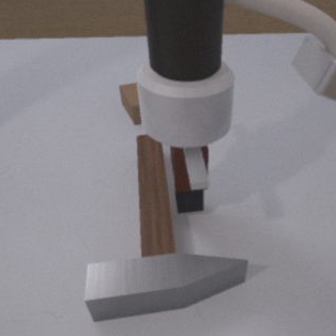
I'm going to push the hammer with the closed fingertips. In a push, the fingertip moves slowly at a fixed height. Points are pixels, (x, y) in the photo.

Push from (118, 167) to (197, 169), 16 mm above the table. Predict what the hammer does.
It slides, and turns clockwise by about 30° (seen from above).
